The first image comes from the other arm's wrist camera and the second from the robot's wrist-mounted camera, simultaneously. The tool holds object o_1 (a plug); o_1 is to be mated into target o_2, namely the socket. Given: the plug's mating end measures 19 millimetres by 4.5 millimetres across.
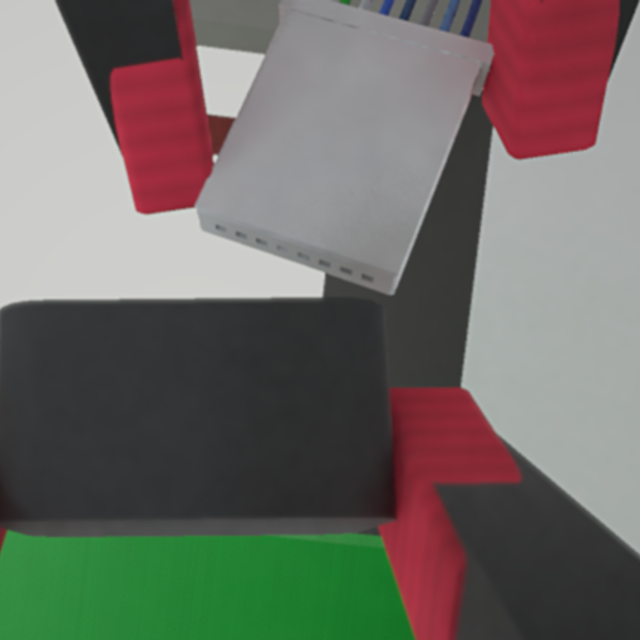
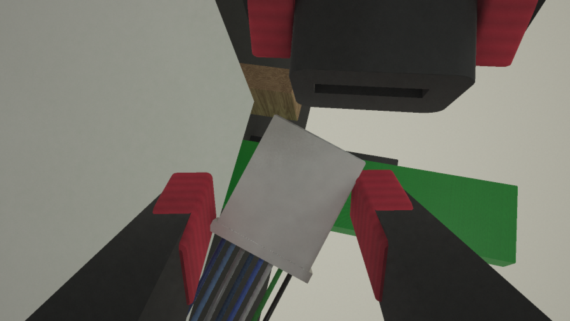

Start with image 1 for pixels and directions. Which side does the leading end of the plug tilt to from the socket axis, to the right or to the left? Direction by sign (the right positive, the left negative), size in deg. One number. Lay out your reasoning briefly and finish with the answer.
Leading end at (293, 253)
20 mm back along its center line: (370, 72)
If it were straight, that would be at (285, 53)
The difference has a component of 84.8 px to the right
At about 10.64 px/mm, that's 84.8 / 10.64 = 8.0 mm
Its tail end leans asin(8.0 / 20) = 24° that way, so its leading end points to the left
=> -24

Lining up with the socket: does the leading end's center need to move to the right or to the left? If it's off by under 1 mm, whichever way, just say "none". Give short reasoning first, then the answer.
Leading end at (293, 253), socket at (202, 333)
Gap along the axis ≈ 8.5 mm
Pushed straight in, it lands at (296, 344)
Its miss has a component of 93.6 px to the right
Scale that way ≈ 11.72 px/mm
Offset = 93.6 / 11.72 = 8.0 mm
=> Left

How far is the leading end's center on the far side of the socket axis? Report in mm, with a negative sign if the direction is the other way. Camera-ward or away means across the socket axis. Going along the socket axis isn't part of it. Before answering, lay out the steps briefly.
Image 1: leading end at (293, 253), socket at (202, 333)
Image 2: leading end at (319, 138), socket at (368, 91)
Let g be the gap along the axis, d the offset away from image 1's camera, and s the offset to the right in image 1
s ≈ 8.0 mm
In image 1 it looks 7.1 mm out along the axis: 0.96 g - 0.27 d + 0.01 s = 7.1
In image 2 it looks 9.0 mm out along the axis: 0.95 g + 0.3 d - 0.05 s = 9.0
Solving: g = 8.5 mm, d = 4.3 mm
=> +4.3

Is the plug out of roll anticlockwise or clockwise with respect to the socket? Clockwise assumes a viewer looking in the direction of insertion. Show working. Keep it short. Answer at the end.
Across its leading end, its midline runs from (196, 220) to (394, 287)
Matched to the socket, that would run from (195, 214) to (392, 292)
So it's rolled about 7° clockwise
=> Clockwise

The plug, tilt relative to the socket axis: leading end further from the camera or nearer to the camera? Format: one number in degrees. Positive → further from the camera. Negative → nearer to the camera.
-3
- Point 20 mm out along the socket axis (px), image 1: (199, 115)
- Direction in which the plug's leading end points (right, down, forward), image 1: [-0.39, 0.89, -0.23]
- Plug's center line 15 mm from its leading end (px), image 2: (282, 208)
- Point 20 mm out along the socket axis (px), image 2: (362, 203)
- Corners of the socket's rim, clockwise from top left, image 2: (313, 83), (429, 89), (422, 98), (314, 92)
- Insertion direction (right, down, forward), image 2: [0.08, -0.99, 0.12]
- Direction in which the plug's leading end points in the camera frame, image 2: [0.47, -0.88, 0.03]
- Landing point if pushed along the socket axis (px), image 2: (322, 95)

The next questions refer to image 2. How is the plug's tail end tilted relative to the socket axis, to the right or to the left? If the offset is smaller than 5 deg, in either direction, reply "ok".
Left

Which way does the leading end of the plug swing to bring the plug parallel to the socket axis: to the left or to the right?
Left
